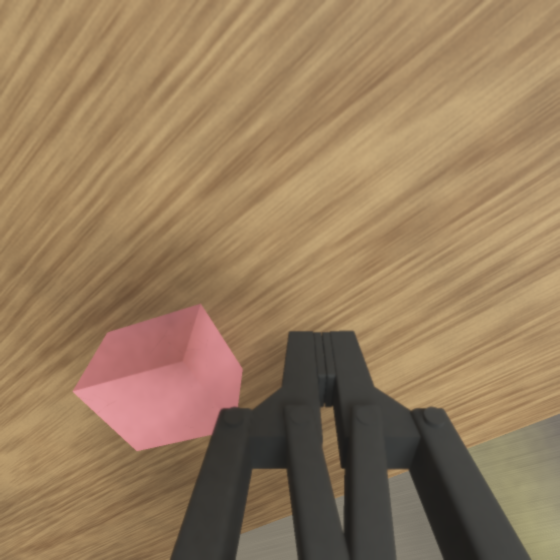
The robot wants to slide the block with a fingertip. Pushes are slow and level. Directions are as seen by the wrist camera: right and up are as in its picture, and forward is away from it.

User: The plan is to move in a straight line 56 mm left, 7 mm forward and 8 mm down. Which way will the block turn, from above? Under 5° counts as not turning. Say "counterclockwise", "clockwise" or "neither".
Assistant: counterclockwise

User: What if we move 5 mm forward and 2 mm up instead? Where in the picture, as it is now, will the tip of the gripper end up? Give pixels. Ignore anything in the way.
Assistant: (318, 337)
